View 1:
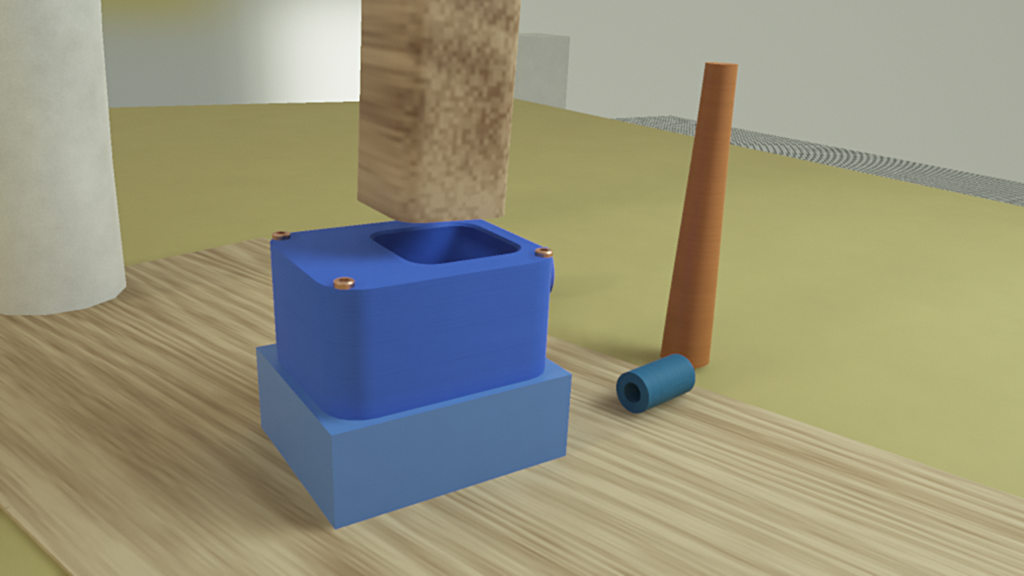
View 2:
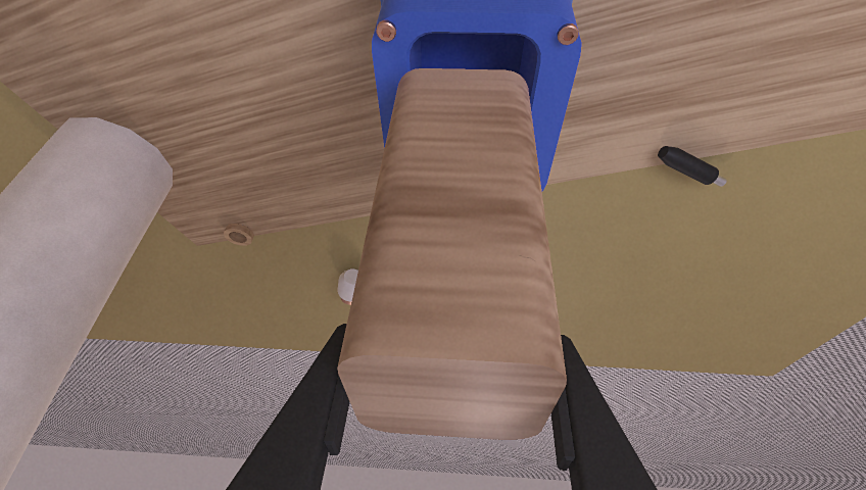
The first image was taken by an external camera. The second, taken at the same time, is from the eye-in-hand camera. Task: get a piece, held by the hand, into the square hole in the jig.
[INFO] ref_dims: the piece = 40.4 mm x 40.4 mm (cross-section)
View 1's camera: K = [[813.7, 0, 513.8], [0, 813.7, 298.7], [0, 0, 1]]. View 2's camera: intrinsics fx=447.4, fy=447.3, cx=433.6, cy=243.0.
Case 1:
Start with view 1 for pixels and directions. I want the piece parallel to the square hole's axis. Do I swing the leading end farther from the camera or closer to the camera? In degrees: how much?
farther, 1°
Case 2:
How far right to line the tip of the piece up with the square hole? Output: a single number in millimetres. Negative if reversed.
5.1
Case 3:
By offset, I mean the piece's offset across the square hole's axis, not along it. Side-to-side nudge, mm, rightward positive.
5.1 mm
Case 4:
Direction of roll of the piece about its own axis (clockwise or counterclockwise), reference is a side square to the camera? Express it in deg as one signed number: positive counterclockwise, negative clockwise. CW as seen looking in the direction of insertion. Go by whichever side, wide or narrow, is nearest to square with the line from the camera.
29
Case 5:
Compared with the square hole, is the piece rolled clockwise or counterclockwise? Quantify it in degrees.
0°
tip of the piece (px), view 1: (430, 206)
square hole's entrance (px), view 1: (445, 241)
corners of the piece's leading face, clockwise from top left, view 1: (349, 196), (453, 191), (513, 216), (402, 224)
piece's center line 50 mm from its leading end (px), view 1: (437, 50)
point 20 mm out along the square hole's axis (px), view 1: (445, 183)
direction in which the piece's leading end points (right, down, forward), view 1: [-0.08, 0.94, 0.32]
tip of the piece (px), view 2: (461, 126)
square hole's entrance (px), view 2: (470, 94)
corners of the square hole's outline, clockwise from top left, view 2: (407, 34), (542, 36), (522, 143), (414, 139)
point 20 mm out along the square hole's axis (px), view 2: (470, 132)
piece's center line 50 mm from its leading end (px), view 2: (456, 242)
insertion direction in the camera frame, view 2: [0.06, -0.79, 0.61]
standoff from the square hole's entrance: 12.0 mm
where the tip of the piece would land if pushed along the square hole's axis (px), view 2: (461, 104)
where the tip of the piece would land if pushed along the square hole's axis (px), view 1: (429, 240)
